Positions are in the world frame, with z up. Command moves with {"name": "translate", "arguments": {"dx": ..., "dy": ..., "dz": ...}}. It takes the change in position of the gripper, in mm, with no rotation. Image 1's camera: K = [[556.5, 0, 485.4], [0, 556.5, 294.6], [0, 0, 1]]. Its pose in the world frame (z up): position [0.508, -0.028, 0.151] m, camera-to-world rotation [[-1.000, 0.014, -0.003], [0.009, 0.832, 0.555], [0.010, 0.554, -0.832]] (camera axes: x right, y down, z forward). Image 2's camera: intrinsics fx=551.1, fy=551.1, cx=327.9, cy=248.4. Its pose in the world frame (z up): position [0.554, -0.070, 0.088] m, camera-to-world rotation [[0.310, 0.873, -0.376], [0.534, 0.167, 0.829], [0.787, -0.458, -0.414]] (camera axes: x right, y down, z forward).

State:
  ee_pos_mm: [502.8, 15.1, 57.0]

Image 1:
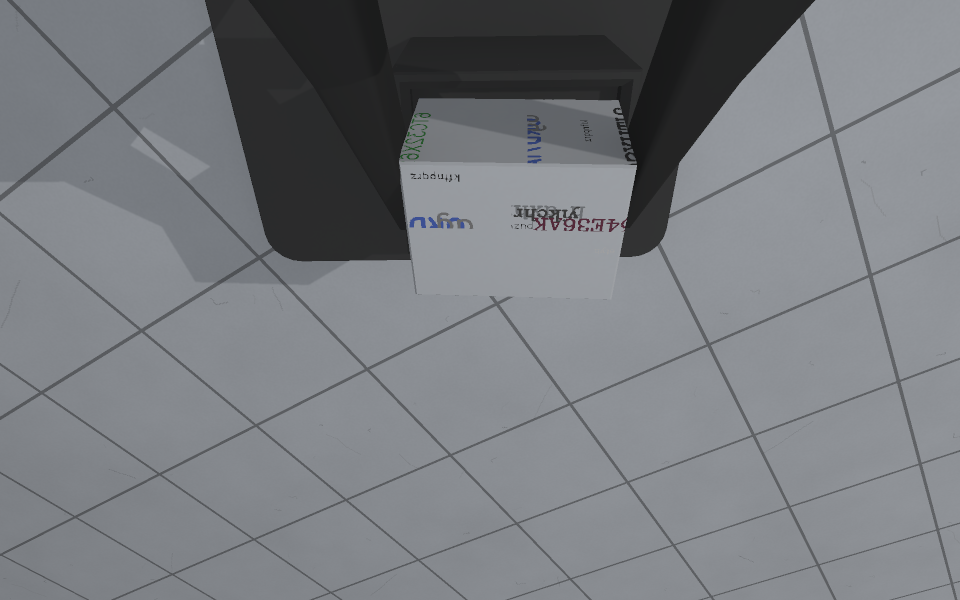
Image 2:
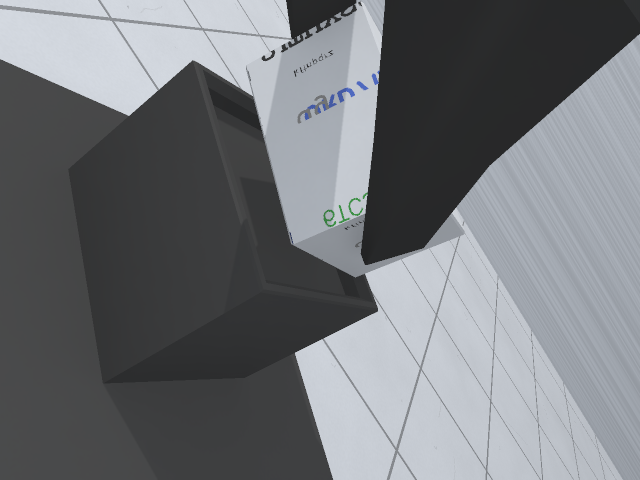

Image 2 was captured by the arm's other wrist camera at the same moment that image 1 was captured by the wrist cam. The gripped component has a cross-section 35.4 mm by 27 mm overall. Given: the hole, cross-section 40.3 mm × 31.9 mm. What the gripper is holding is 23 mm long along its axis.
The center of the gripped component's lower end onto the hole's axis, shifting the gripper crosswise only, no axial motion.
{"name": "translate", "arguments": {"dx": 0.0, "dy": 2.7, "dz": 0.0}}
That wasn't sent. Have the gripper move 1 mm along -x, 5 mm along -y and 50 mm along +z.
{"name": "translate", "arguments": {"dx": -1.0, "dy": -5.0, "dz": 50.0}}
